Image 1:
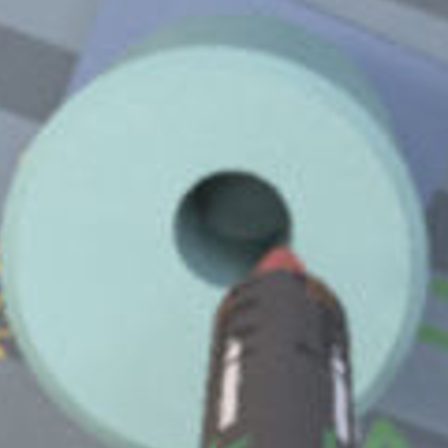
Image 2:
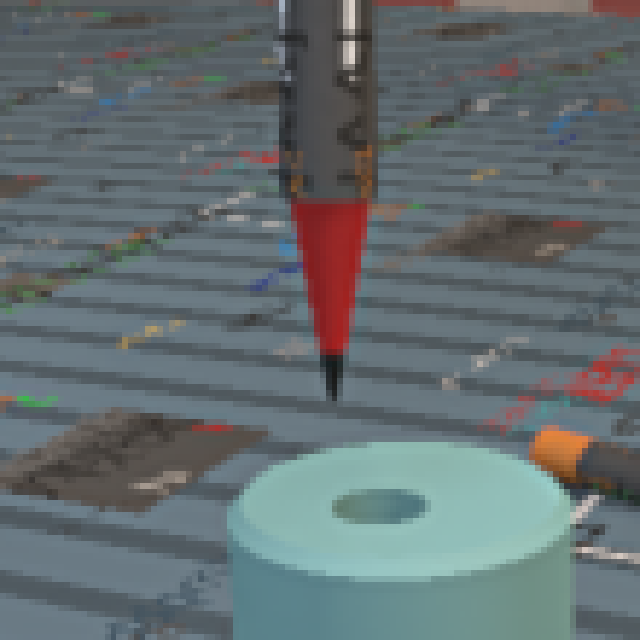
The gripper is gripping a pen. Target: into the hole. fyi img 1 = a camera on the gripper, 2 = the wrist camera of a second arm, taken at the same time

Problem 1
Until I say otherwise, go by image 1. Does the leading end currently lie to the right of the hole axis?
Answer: yes
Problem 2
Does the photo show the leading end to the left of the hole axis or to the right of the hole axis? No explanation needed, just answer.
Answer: right
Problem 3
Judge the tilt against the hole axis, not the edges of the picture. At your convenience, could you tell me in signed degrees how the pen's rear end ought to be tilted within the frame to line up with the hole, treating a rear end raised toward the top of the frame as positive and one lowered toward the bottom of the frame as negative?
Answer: +8°
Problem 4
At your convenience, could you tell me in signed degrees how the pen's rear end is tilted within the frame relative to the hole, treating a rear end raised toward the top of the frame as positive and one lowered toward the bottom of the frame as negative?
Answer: -8°
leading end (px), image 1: (282, 246)
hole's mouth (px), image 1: (233, 230)
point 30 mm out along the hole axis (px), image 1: (218, 294)
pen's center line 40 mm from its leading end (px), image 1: (278, 439)
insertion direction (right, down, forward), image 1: [-0.01, -0.28, 0.96]
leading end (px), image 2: (333, 400)
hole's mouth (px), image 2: (379, 506)
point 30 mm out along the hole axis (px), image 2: (371, 220)
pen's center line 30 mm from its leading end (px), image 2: (327, 101)
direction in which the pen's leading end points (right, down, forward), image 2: [0.01, 0.96, 0.29]
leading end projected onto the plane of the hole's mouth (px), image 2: (337, 506)
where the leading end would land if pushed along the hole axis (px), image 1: (284, 225)
